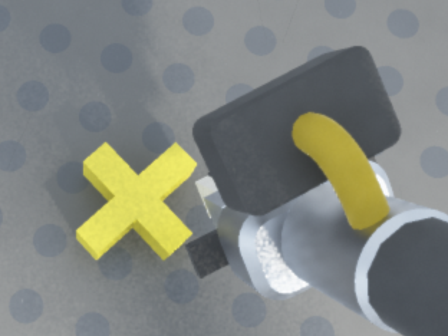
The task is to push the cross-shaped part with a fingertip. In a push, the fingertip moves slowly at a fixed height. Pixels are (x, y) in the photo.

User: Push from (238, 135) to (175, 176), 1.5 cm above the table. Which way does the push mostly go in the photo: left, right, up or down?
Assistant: left

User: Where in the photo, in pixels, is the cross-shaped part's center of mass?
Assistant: (135, 202)

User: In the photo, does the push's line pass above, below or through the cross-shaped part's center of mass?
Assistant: Through it

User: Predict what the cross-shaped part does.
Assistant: It slides along with almost no turn.
